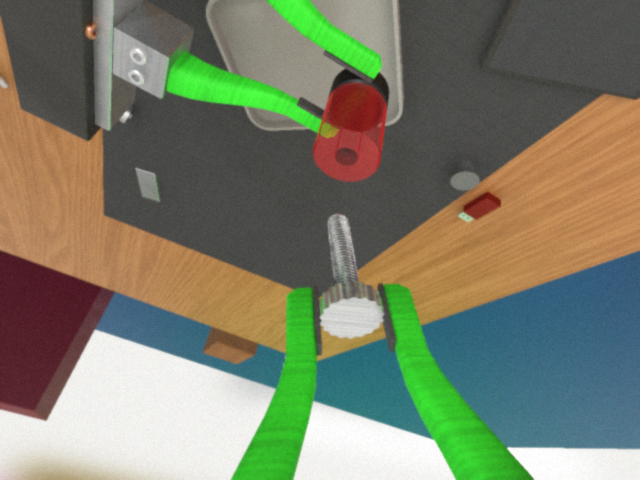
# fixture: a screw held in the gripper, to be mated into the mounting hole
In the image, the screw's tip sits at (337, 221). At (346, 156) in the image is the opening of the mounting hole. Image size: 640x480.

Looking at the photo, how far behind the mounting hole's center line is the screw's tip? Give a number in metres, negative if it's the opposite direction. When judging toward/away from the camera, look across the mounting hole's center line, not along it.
0.0117
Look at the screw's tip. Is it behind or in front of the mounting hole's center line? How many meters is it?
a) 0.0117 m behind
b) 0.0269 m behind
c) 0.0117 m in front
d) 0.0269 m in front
a
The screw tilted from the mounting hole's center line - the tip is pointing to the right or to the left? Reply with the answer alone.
Left
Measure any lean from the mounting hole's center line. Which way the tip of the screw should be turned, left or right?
It should be turned to the right.
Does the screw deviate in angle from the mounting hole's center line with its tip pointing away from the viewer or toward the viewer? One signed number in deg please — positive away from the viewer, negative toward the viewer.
14
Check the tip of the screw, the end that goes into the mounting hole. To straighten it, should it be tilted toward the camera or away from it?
Toward the camera
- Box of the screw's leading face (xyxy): [327, 213, 347, 229]
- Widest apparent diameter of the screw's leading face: 20 px
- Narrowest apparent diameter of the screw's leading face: 16 px
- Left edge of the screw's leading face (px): (327, 220)
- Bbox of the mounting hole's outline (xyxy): [334, 147, 357, 165]
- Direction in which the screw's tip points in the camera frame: [-0.06, -0.65, 0.75]
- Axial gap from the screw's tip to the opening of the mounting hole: 0.0142 m
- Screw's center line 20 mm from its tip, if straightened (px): (325, 280)
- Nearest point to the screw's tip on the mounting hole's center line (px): (338, 192)
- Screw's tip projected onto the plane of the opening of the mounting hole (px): (344, 186)
